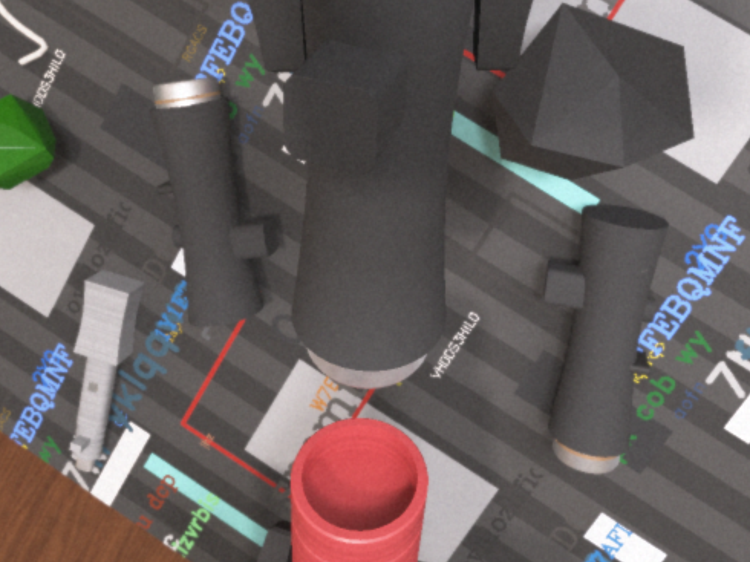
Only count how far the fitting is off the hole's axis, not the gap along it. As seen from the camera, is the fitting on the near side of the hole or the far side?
far

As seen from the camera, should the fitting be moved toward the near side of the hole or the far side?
near
